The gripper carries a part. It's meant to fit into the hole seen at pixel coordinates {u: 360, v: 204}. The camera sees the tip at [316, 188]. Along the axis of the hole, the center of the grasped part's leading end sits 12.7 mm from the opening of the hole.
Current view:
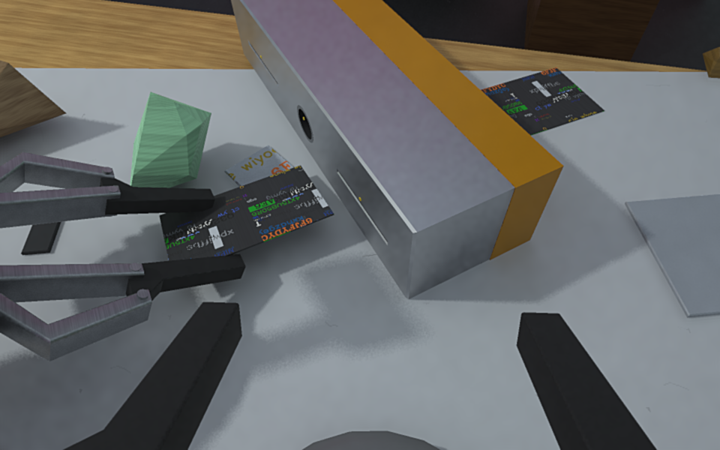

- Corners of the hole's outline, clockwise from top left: [337, 169], [386, 240], [386, 243], [337, 172]
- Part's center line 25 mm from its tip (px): [274, 203]
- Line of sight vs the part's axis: 79 degrees
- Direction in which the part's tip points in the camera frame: [0.90, -0.36, 0.24]
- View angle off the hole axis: 73 degrees
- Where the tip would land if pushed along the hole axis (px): [336, 180]
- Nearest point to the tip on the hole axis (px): [338, 213]
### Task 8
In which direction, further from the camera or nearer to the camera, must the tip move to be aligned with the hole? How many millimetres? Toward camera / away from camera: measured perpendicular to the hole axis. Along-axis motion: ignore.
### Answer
Nearer, 26.6 mm
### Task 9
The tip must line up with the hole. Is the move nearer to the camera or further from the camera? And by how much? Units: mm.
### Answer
Nearer, 26.6 mm
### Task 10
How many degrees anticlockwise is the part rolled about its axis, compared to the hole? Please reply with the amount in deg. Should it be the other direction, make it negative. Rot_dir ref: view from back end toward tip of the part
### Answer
13
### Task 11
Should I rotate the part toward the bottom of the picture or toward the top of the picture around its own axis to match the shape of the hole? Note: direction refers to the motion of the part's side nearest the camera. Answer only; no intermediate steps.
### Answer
Down
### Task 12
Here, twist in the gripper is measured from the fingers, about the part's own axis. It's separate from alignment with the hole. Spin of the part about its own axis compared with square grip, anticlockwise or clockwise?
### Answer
Anticlockwise
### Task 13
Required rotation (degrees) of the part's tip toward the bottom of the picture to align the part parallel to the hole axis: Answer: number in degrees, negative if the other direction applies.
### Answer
-1
